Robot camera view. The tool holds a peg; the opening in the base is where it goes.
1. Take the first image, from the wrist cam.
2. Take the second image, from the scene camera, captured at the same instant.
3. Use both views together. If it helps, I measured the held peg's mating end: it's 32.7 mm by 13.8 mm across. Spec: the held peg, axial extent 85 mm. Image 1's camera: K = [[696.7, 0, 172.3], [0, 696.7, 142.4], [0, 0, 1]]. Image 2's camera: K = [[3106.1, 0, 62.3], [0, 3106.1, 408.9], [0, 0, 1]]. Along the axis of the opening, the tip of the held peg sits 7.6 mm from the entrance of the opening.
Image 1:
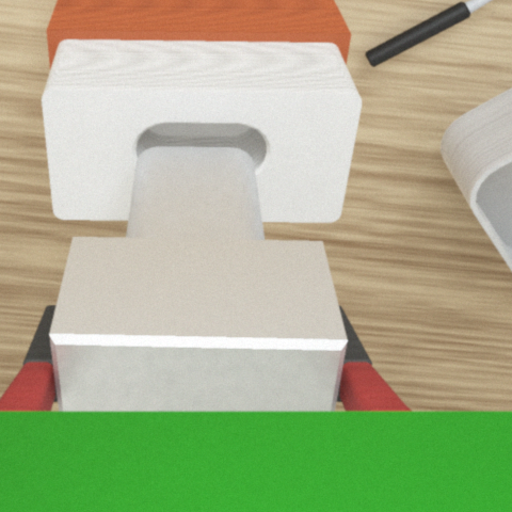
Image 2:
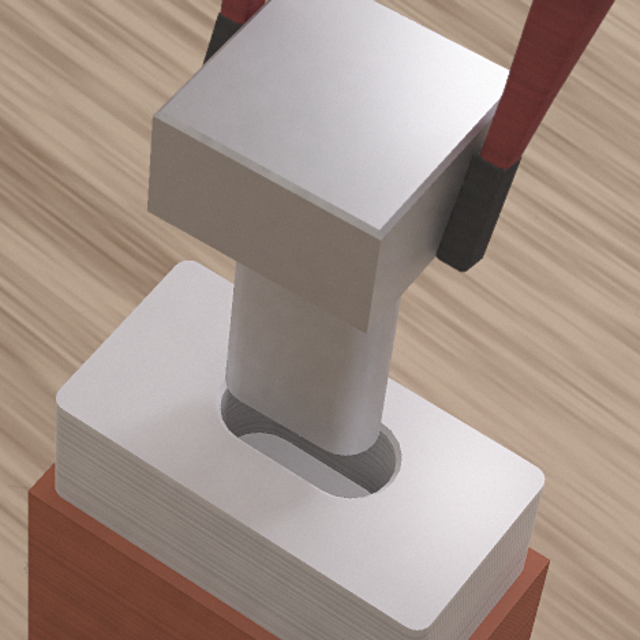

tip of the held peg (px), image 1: [195, 168]
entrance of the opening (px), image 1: [201, 152]
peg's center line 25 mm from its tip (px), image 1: [195, 223]
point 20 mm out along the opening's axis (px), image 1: [204, 196]
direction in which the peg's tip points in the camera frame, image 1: [0.03, -0.51, 0.86]
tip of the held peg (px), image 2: [302, 402]
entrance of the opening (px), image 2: [308, 430]
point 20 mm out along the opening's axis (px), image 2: [315, 370]
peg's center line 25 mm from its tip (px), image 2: [312, 319]
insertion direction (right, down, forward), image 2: [-0.01, 0.57, 0.82]
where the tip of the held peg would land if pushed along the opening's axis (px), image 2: [299, 424]
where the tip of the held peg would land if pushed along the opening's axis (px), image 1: [194, 152]
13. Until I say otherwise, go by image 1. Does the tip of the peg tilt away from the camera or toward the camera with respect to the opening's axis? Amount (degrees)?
3° away
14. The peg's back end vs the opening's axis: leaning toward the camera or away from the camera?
toward
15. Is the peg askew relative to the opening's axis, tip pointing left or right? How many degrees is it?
1° right
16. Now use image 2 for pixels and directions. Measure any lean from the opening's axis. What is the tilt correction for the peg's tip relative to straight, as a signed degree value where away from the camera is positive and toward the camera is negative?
+3°
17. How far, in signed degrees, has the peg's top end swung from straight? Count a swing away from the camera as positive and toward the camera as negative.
+3°
